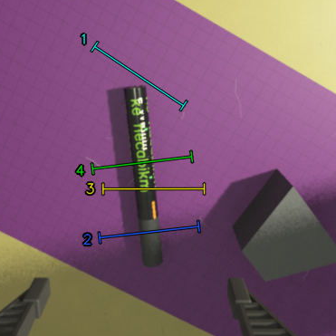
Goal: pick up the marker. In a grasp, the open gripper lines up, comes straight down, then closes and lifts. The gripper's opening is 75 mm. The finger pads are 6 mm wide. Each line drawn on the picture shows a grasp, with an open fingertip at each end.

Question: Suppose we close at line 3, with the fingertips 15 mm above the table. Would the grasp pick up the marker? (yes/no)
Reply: no
